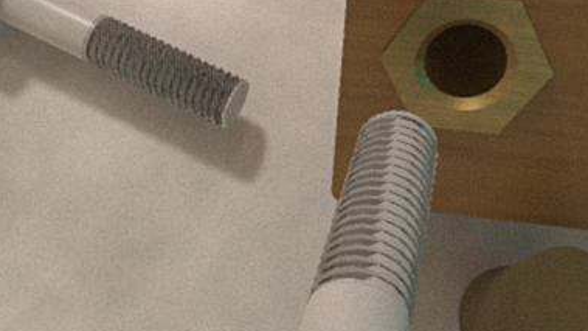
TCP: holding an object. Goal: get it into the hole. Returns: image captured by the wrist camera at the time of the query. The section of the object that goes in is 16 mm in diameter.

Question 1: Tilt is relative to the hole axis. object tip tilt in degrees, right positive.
5.5
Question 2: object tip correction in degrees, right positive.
-5.5
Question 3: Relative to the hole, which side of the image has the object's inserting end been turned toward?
Right
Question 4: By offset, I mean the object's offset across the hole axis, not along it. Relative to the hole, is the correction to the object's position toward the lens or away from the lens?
Toward the lens
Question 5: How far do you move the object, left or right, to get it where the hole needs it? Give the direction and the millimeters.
14 mm right
